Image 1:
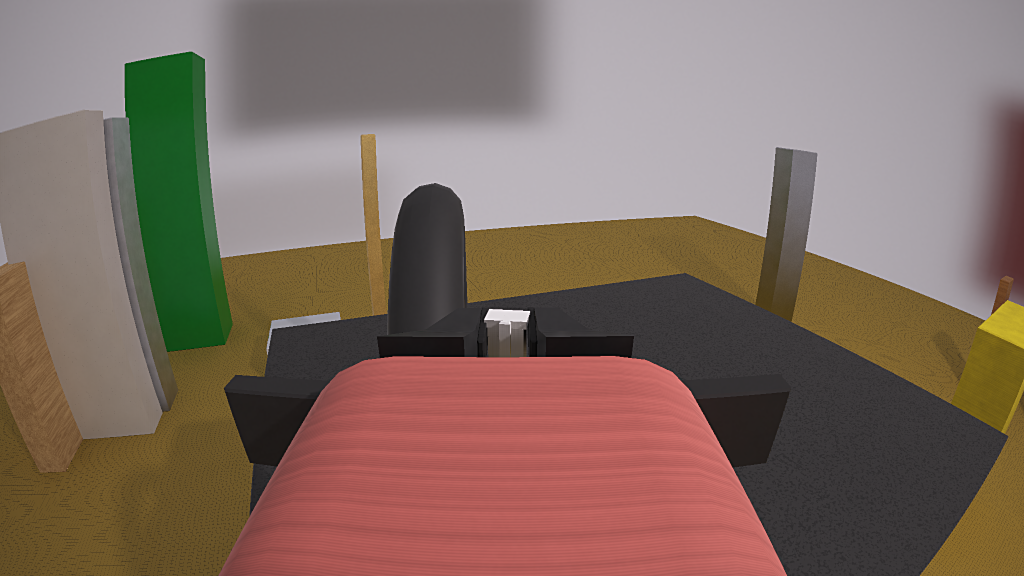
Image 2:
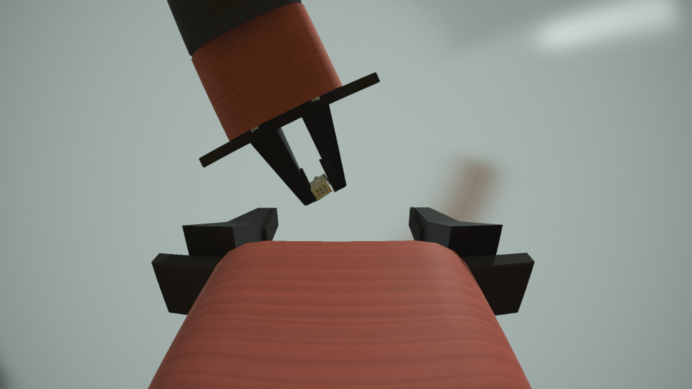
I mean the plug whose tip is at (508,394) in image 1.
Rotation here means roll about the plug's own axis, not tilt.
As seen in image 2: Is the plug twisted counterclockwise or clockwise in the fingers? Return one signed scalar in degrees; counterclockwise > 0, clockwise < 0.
8
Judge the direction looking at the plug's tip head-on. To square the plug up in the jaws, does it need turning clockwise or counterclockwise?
clockwise
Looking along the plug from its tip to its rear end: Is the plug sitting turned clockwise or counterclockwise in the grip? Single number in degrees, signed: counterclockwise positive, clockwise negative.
8
